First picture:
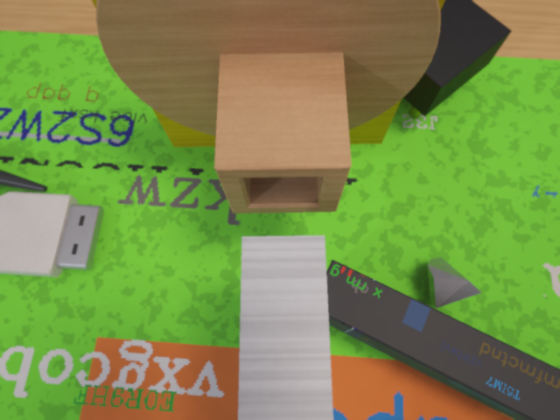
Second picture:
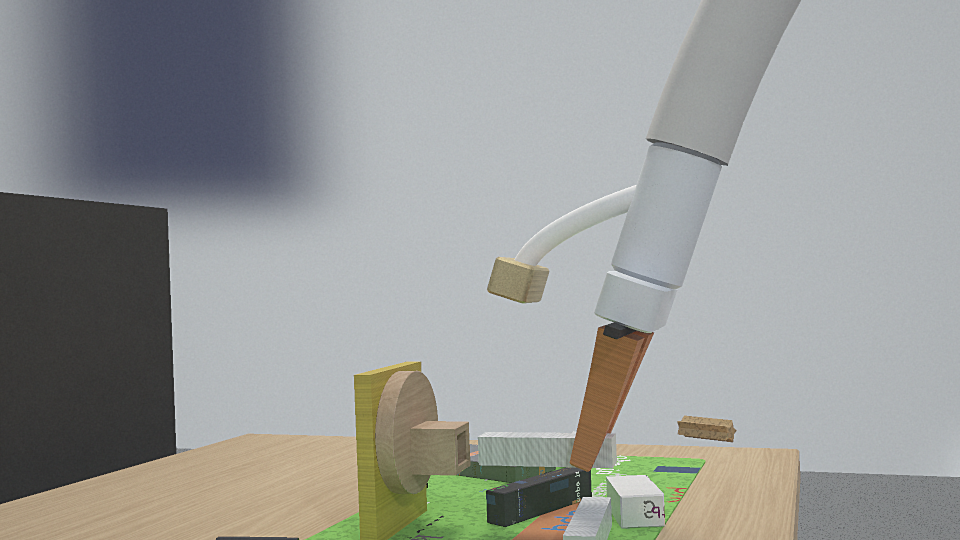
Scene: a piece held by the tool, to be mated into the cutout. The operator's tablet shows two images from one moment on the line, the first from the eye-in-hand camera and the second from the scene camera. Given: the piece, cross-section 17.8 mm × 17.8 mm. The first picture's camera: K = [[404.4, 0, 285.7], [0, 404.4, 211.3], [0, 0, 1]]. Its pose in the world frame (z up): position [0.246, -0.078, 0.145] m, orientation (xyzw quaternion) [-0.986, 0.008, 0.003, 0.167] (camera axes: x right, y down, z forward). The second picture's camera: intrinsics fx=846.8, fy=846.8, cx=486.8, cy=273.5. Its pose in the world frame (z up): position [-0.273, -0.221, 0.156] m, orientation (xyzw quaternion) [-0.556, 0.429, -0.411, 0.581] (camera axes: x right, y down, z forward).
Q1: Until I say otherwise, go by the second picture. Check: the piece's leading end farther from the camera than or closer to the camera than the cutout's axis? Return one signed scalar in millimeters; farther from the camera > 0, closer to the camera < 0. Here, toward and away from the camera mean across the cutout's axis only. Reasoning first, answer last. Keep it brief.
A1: The second picture: tip at [482, 448], cutout at [462, 447]
The first picture: tip at [283, 246], cutout at [283, 193]
Let g be the gap along the axis, d the offset away from the second picture's camera, and s the offset downward in the second picture
s ≈ 0.1 mm
In the second picture it looks 12.6 mm out along the axis: 0.95 g + 0.32 d = 12.6
In the first picture it looks -0.1 mm across the axis (right is positive): 0.98 d - 0.19 s = -0.1
Solving: g = 13.3 mm, d = -0.1 mm
Final answer: -0.1
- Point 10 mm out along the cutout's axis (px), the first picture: [284, 232]
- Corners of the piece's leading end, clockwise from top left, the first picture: [242, 236], [324, 235], [319, 254], [249, 255]
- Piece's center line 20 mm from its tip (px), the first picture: [285, 334]
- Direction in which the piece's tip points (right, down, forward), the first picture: [-0.01, -0.94, 0.33]
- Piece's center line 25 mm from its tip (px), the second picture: [520, 448]
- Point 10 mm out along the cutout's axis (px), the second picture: [477, 448]
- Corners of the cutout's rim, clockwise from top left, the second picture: [457, 436], [466, 431], [467, 459], [458, 465]
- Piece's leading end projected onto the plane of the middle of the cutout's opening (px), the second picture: [462, 447]
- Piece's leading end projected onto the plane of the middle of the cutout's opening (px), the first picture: [283, 193]

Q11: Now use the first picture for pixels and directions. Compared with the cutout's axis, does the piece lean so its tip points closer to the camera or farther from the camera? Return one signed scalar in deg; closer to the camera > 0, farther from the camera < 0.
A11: 0
